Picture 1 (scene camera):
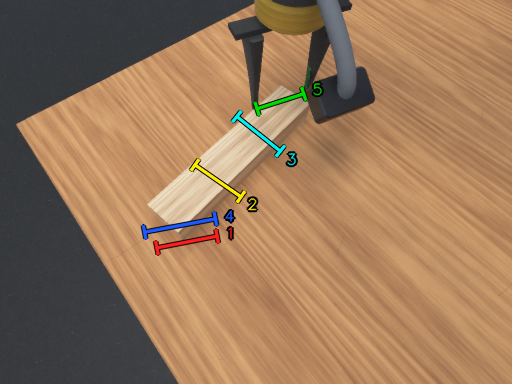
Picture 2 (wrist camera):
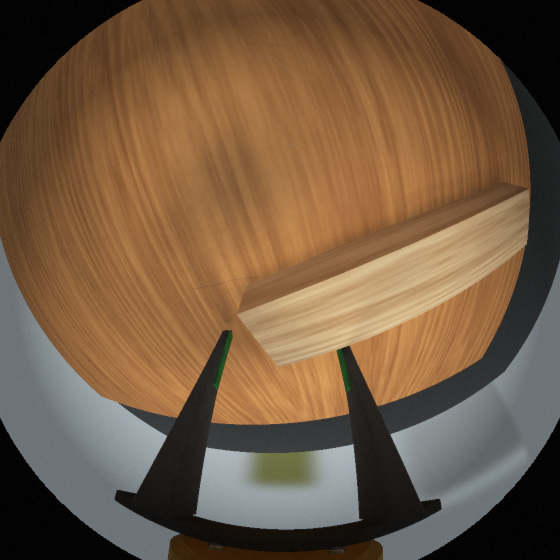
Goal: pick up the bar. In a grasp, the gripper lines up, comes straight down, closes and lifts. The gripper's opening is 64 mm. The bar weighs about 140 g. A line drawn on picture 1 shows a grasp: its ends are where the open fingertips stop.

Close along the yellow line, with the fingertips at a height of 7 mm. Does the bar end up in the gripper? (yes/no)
yes

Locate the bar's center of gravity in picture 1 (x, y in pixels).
[236, 155]
